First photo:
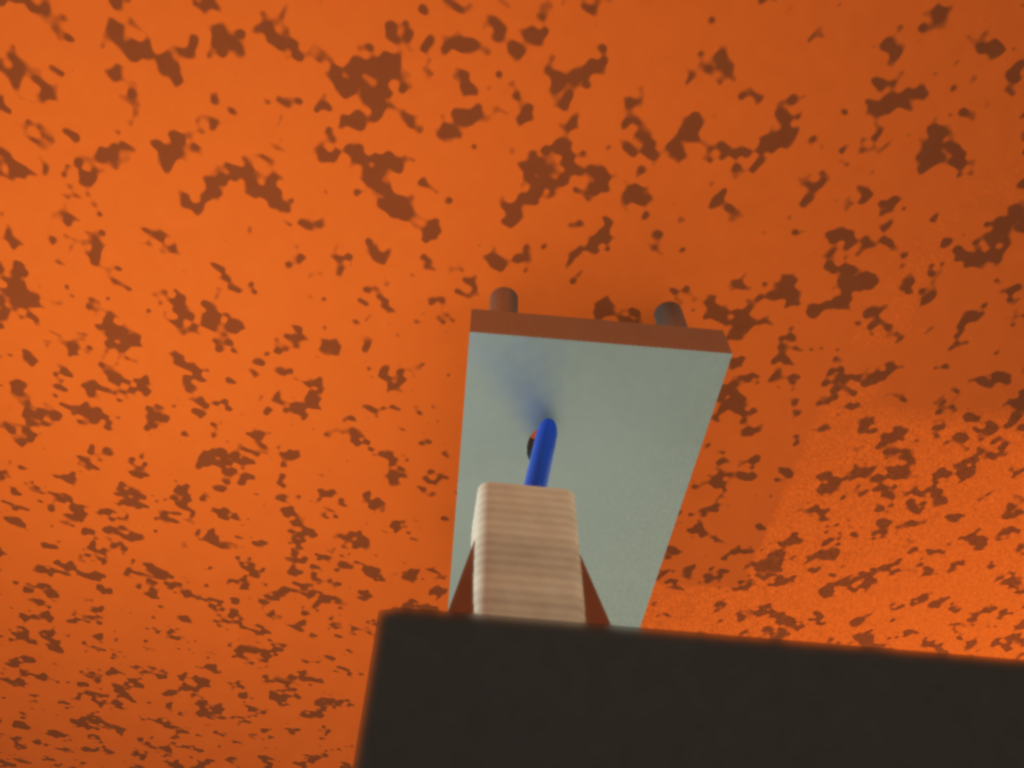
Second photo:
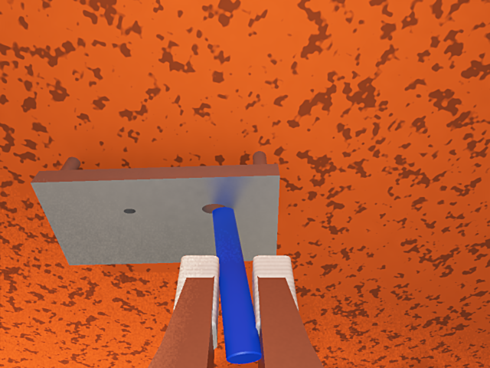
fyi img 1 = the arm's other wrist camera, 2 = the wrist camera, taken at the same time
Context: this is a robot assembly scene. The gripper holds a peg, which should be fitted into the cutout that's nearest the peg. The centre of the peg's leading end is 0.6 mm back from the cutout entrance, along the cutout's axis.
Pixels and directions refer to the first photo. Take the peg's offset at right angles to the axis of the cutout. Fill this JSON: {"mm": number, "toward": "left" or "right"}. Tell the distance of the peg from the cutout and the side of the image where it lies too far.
{"mm": 1, "toward": "right"}
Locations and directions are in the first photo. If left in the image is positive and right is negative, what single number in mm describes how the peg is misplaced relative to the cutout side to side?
-1 mm
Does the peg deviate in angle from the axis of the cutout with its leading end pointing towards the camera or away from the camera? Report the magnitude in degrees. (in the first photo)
away, 8°
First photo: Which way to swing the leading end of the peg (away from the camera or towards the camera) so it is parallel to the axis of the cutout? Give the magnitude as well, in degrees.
towards, 8°
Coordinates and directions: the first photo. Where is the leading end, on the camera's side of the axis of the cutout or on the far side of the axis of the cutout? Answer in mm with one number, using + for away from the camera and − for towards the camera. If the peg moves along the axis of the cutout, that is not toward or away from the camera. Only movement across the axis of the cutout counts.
-3
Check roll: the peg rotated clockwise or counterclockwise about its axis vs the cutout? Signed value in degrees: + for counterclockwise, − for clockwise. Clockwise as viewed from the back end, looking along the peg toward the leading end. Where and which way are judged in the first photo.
-2
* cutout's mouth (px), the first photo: [540, 446]
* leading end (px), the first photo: [546, 436]
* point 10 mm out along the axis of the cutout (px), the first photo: [541, 489]
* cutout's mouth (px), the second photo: [214, 208]
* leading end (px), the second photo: [223, 211]
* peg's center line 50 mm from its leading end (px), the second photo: [240, 329]
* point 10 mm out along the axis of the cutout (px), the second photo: [212, 229]
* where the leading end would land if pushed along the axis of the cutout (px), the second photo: [223, 210]
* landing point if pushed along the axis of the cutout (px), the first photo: [546, 433]
